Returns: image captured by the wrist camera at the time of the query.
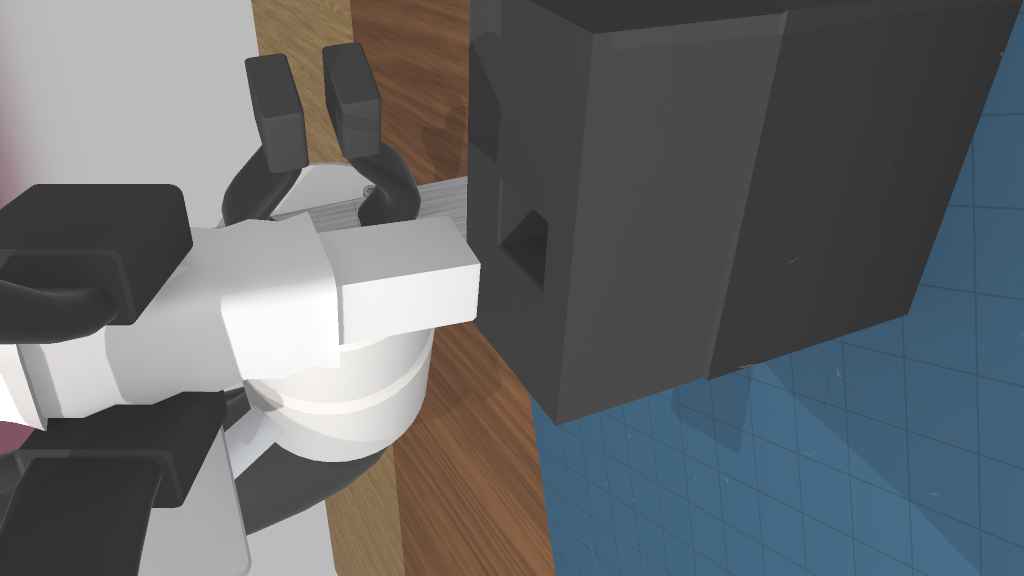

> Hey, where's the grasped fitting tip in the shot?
(463, 266)

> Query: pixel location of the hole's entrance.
(521, 235)

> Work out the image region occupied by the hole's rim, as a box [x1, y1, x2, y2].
[498, 181, 546, 290]

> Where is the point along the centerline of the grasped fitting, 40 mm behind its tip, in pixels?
(176, 312)

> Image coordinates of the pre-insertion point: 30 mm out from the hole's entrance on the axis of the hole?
(337, 274)

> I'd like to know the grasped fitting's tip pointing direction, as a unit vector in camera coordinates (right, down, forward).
[0.92, -0.16, 0.37]

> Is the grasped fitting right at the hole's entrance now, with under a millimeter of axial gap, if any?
No

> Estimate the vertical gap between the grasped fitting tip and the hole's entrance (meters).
0.013 m

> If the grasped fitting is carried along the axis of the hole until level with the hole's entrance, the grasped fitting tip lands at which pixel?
(537, 249)

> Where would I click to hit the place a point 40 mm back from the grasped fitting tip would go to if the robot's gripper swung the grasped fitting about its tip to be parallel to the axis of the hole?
(180, 330)

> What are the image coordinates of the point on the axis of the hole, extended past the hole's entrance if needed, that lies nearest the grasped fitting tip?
(448, 250)

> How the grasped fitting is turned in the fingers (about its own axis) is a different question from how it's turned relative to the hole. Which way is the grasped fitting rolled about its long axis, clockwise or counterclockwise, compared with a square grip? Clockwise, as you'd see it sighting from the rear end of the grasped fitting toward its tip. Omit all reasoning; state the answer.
Clockwise

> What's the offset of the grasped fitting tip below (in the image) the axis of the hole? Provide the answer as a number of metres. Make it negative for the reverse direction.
0.003

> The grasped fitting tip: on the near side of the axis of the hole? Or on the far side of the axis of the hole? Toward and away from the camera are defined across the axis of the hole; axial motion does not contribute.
Near side

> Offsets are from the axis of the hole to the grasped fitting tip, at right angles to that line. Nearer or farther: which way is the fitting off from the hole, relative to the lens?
Nearer

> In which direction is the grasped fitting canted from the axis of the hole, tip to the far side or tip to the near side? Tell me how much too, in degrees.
Near side, 3°

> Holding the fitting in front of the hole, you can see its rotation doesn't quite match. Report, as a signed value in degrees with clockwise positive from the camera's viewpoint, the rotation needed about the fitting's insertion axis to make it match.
-3 degrees

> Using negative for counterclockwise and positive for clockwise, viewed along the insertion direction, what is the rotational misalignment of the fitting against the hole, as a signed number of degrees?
+3°

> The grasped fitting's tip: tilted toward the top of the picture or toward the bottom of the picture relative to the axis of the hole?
Down

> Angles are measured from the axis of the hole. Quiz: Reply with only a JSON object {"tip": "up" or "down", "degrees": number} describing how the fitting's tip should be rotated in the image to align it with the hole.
{"tip": "up", "degrees": 4}
